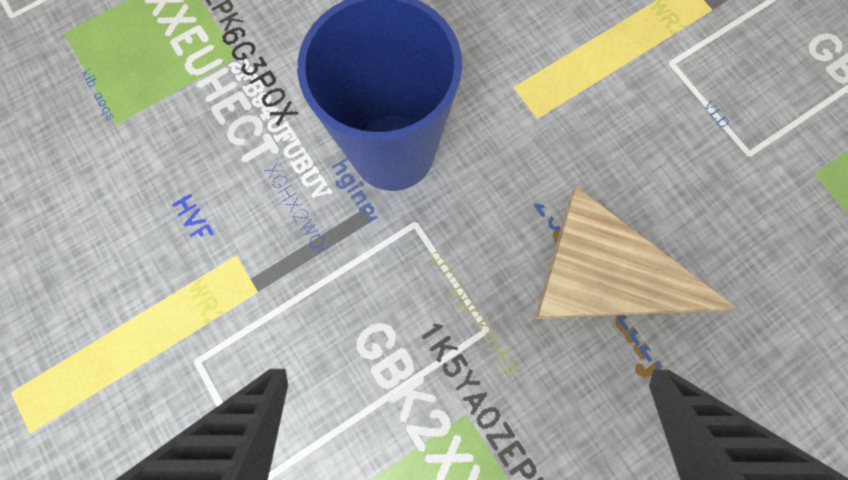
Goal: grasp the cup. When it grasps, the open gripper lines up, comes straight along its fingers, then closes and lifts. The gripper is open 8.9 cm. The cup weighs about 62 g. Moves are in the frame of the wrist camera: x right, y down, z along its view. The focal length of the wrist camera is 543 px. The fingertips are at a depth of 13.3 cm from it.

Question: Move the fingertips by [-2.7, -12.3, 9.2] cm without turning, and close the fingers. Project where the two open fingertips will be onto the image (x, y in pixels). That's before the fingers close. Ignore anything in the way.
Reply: [277, 25] and [491, 24]

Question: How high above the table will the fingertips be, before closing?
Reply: 10.9 cm

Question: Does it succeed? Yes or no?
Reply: No
